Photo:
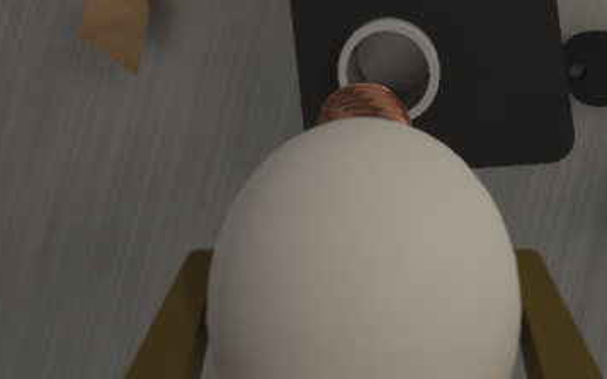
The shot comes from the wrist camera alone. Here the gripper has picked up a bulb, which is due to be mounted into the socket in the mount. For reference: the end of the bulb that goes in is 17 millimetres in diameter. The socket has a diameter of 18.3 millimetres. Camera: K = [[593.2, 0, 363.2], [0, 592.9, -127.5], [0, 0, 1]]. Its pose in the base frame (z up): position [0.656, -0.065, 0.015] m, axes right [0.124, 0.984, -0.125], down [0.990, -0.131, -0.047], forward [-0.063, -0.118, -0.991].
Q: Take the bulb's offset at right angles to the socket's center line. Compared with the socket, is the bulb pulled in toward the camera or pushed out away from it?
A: Pushed out
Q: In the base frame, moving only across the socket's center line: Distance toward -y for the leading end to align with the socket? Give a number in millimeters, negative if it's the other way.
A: -2.5
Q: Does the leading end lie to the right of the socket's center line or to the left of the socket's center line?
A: Left
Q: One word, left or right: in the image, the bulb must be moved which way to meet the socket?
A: right
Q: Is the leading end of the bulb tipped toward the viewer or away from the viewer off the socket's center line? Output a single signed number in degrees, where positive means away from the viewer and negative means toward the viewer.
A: -3
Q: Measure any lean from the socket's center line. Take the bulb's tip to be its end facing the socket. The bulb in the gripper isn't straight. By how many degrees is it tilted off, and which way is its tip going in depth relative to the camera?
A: 3°, tip toward the camera
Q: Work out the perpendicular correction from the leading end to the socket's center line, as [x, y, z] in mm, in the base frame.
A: [-2.2, 2.5, 0.0]
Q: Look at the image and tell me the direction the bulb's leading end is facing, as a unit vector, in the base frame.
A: [-0.11, -0.11, -0.99]
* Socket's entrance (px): [387, 73]
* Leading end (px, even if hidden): [363, 126]
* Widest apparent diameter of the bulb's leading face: 87 px
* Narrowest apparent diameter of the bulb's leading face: 84 px
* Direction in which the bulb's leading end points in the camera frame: [0.00, -0.04, 1.00]
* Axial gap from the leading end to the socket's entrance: 24.2 mm
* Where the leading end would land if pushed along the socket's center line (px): [377, 84]
